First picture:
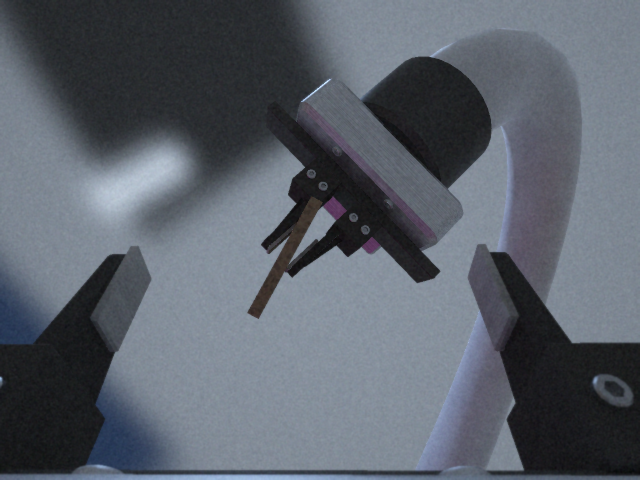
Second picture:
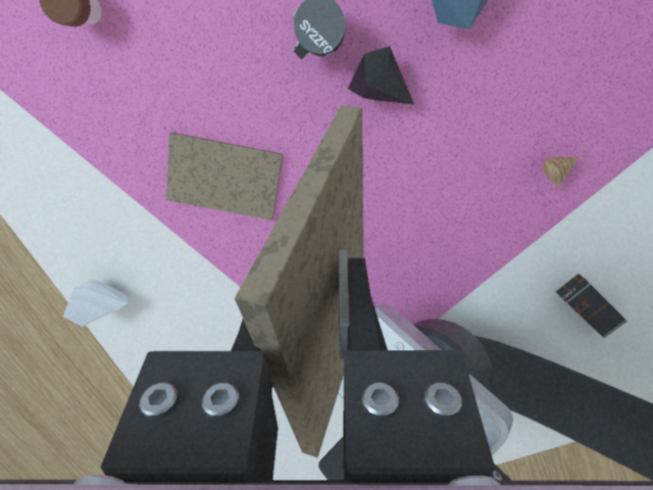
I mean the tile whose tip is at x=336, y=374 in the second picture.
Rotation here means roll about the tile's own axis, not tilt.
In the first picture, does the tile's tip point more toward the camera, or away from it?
Toward
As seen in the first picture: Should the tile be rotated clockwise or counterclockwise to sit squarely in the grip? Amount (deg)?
Clockwise, 18°
